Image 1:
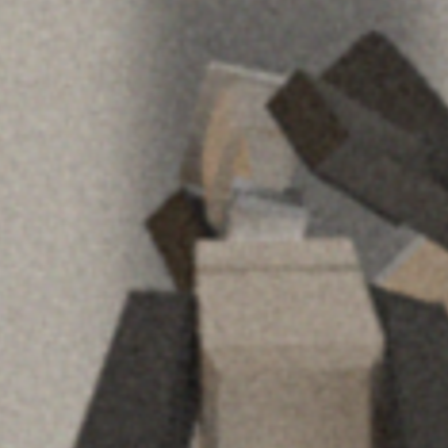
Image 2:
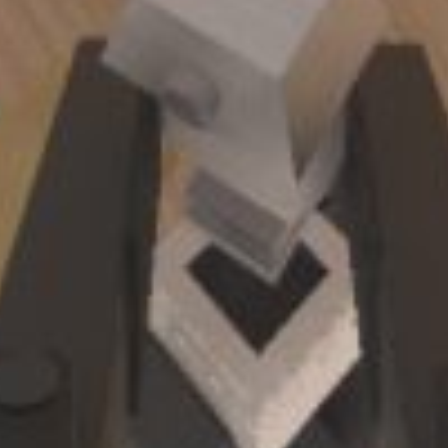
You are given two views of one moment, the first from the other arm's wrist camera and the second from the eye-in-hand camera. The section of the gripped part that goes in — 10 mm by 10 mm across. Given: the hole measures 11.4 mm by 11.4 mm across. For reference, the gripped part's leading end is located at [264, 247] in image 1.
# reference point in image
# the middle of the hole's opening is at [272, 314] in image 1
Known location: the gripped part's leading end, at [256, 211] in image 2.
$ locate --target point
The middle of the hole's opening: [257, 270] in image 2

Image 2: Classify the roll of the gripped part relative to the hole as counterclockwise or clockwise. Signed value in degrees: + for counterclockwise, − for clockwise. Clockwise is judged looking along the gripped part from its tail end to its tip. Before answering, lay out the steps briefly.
Across its tip, its midline runs from [217, 185] to [297, 238]
Matched to the hole, that would run from [224, 175] to [290, 248]
So it's rolled about 14° counterclockwise
Answer: 14
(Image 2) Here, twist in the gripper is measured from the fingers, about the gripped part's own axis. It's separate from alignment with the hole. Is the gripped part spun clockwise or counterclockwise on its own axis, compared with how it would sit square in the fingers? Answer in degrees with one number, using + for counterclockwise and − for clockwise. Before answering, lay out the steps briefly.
Across its tip, its midline runs from [217, 185] to [297, 238]
Square in the fingers, that would run from [210, 210] to [303, 211]
So it's rolled about 32° clockwise
Answer: -32
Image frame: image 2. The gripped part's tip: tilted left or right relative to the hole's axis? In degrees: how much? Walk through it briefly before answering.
Tip at [256, 211]
30 mm back along its center line: [247, 56]
If it were straight, that would be at [256, 75]
The difference has a component of 8.4 px left
At about 11.18 px/mm, that's 8.4 / 11.18 = 0.8 mm
Its tail end leans asin(0.8 / 30) = 2° that way, so its tip points right
Answer: 2° right
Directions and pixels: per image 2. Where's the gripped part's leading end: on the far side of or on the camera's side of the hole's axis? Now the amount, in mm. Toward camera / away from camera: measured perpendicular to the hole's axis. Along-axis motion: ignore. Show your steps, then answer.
Tip at [256, 211], hole at [257, 270]
Gap along the axis ≈ 17.5 mm
Pushed straight in, it lands at [256, 275]
Its miss has a component of 5.5 px towards the camera
Scale that way ≈ 10.38 px/mm
Offset = 5.5 / 10.38 = 0.5 mm
Answer: 0.5 mm to the camera's side
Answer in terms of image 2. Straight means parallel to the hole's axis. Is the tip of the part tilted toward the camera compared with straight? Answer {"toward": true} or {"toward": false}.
{"toward": true}
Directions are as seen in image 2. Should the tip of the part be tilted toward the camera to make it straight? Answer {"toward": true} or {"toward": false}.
{"toward": false}
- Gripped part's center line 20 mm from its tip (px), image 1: [250, 175]
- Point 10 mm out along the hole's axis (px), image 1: [265, 272]
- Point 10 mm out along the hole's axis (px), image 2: [257, 234]
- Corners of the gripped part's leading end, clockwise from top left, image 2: [241, 144], [320, 195], [273, 283], [192, 227]
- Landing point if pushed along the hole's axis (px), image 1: [276, 317]
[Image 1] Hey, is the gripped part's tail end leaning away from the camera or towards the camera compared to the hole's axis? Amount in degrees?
3° towards
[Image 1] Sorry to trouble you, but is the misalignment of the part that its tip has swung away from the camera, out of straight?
Yes
